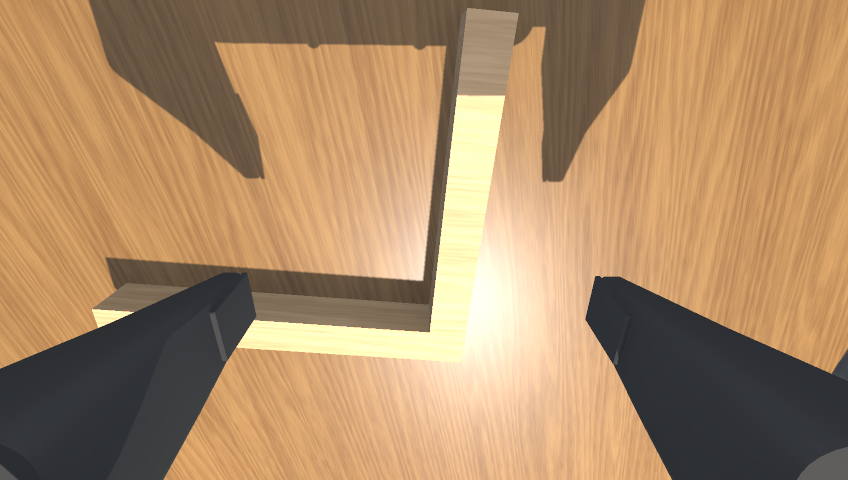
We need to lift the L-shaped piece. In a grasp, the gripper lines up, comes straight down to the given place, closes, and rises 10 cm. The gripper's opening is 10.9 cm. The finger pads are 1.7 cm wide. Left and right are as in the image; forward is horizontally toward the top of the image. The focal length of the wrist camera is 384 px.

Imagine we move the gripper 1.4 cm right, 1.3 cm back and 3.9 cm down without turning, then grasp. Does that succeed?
Yes.

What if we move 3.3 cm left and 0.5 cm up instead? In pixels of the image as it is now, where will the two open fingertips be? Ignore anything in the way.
(140, 304) and (491, 307)

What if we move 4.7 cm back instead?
(276, 400) and (566, 403)
